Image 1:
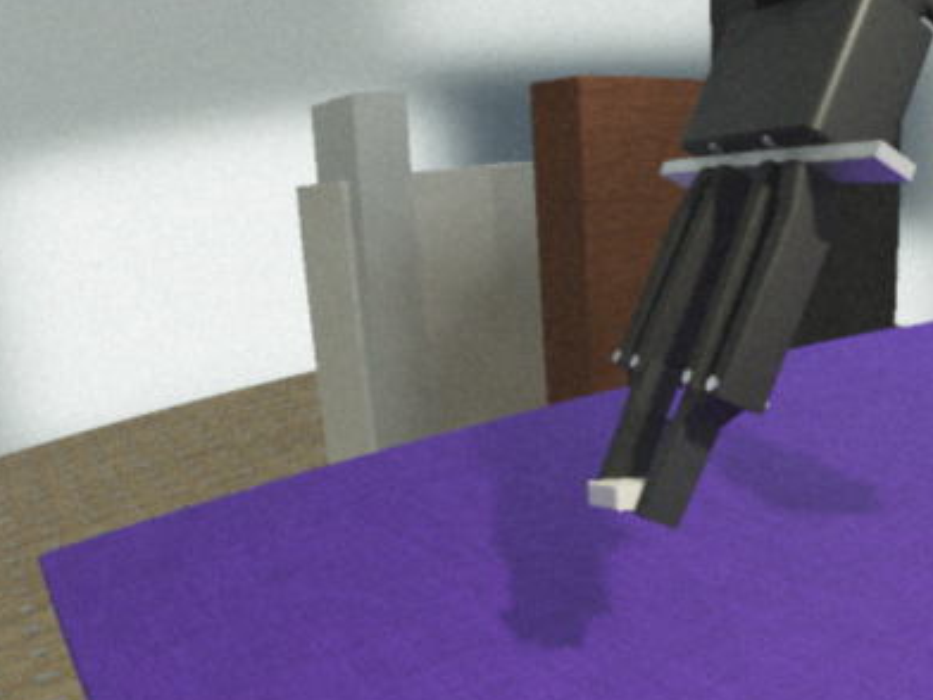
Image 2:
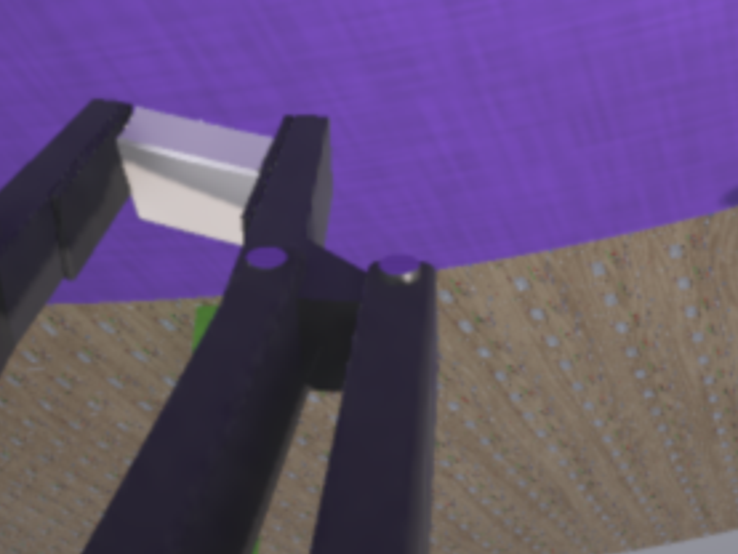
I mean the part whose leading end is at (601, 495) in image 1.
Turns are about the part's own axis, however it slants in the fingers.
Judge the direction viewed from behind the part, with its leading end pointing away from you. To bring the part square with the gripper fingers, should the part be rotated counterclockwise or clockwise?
Counterclockwise
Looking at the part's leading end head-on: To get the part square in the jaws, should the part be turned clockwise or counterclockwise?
Clockwise
